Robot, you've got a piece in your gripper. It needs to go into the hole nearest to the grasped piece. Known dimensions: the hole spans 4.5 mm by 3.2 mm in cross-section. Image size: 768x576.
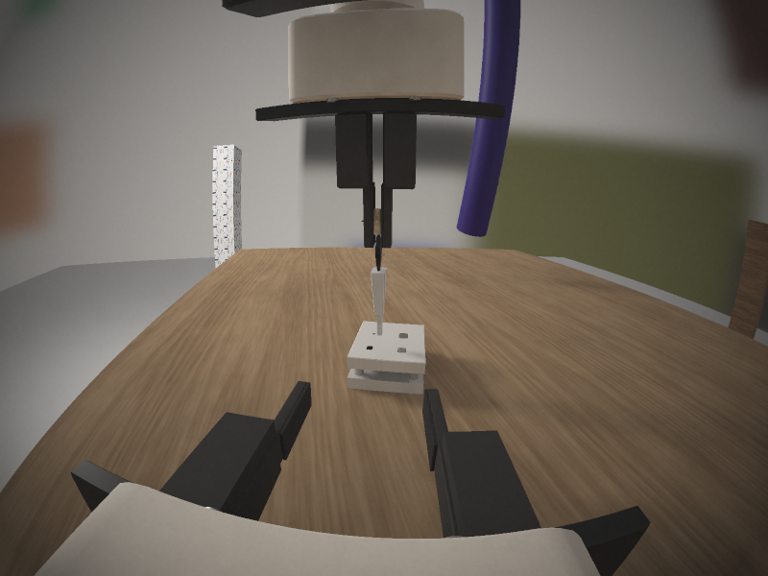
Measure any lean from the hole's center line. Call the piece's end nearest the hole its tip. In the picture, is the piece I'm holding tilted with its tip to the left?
No

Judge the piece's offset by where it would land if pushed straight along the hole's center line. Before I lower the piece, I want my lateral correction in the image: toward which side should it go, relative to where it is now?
The left.

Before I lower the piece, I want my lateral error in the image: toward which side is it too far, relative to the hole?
The right.

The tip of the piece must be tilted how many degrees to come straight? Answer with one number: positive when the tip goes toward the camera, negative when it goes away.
+2°
